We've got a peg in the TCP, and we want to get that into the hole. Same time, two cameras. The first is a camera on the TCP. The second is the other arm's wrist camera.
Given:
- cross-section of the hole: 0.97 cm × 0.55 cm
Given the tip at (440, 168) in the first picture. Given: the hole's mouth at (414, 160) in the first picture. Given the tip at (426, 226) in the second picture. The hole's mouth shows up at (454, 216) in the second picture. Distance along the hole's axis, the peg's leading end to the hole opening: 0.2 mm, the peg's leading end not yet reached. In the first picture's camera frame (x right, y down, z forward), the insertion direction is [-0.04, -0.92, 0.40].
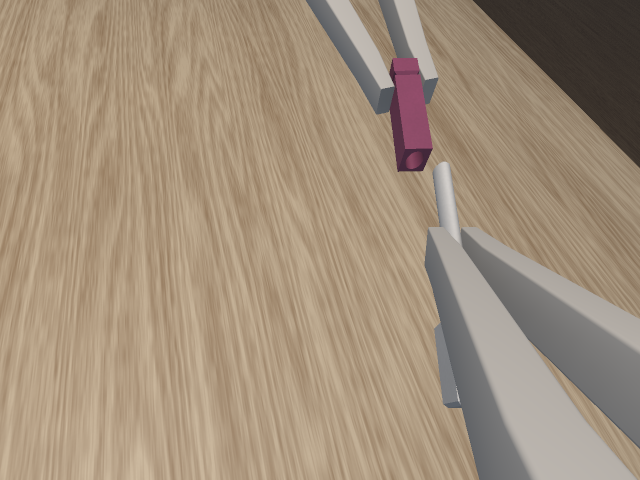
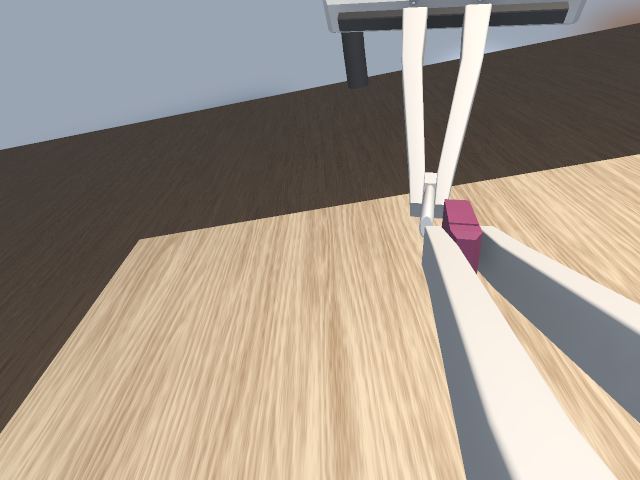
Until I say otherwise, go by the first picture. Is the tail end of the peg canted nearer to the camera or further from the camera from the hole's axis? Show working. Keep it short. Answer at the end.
Tip at (440, 168)
20 mm back along its center line: (448, 222)
If it were straight, that would be at (450, 223)
The difference has a component of 0.7 px nearer to the camera
At about 1.31 px/mm, that's 0.7 / 1.31 = 0.5 mm
Its tail end leans asin(0.5 / 20) = 1° that way, so its tip points further from the camera
Answer: nearer
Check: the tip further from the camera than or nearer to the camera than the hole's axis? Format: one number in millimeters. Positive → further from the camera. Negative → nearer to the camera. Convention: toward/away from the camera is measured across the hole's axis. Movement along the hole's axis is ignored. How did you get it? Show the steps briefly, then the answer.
The first picture: tip at (440, 168), hole at (414, 160)
The second picture: tip at (426, 226), hole at (454, 216)
Let g be the gap along the axis, d the offset away from the first picture's camera, and s the offset to the right in the first picture
s ≈ 7.8 mm
In the first picture it looks 4.2 mm out along the axis: 0.84 g + 0.54 d - 0.02 s = 4.2
In the second picture it looks -1.2 mm out along the axis: 0.28 g - 0.76 d + 0.59 s = -1.2
Solving: g = 0.2 mm, d = 7.7 mm
Answer: 7.7
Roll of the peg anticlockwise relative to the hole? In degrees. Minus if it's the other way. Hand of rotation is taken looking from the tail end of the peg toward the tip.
0
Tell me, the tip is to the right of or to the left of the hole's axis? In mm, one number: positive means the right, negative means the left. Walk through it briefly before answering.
Tip at (440, 168), hole at (414, 160)
Gap along the axis ≈ 0.2 mm
Pushed straight in, it lands at (440, 168)
Its miss has a component of 24.8 px to the right
Scale that way ≈ 3.21 px/mm
Offset = 24.8 / 3.21 = 7.7 mm
Answer: 7.7
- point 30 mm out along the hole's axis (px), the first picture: (427, 247)
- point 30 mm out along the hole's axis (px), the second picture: (450, 197)
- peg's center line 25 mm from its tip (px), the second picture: (427, 208)
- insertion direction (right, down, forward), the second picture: [-0.23, 0.32, -0.92]
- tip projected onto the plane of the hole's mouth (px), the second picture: (426, 227)
